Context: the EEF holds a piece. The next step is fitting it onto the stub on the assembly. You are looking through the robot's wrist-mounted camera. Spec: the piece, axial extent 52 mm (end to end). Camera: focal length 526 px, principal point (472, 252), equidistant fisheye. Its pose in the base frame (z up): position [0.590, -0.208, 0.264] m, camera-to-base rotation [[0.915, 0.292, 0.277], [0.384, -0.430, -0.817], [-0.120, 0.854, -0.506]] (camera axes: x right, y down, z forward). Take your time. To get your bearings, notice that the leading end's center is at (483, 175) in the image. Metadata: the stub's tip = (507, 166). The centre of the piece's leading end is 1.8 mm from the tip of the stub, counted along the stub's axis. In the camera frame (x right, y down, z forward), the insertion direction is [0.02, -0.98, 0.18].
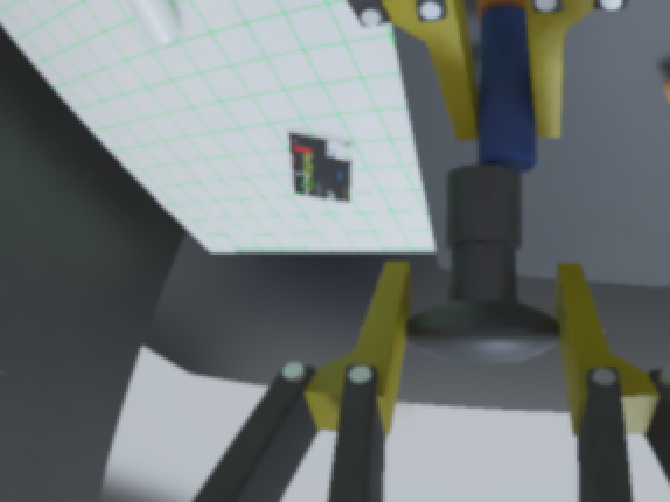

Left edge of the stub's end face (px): (481, 166)
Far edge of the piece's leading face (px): (484, 186)
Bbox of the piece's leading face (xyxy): [445, 164, 520, 186]
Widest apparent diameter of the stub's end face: 52 px
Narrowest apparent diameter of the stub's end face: 17 px
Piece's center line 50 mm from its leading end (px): (482, 351)
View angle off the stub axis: 70°
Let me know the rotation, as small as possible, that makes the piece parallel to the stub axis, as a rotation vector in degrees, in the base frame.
[-1, -1, 0]
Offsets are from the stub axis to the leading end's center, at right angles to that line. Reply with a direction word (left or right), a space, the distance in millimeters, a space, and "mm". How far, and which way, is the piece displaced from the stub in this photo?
left 6.8 mm
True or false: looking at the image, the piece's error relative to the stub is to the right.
False
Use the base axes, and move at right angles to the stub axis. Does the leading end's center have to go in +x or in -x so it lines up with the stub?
+x
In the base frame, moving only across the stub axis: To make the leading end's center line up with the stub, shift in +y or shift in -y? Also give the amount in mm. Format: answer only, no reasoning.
+y, 5.3 mm
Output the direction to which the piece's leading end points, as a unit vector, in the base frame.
[-0.24, 0.30, -0.92]
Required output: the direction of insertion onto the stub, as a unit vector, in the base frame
[-0.22, 0.28, -0.93]
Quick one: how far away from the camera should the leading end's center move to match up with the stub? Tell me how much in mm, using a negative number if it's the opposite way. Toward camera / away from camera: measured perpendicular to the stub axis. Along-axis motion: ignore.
-2.9
